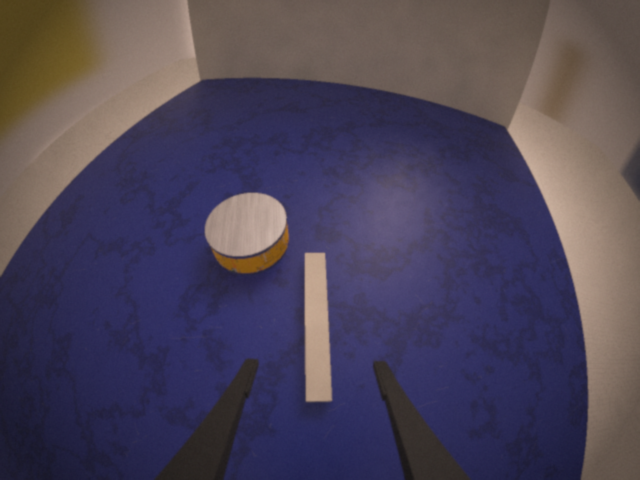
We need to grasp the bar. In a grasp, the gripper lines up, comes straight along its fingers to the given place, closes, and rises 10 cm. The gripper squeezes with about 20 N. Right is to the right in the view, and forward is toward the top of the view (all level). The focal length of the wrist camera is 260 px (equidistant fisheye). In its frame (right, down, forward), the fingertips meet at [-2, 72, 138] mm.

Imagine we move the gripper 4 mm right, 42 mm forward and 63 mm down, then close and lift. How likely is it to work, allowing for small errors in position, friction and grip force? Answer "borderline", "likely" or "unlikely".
likely
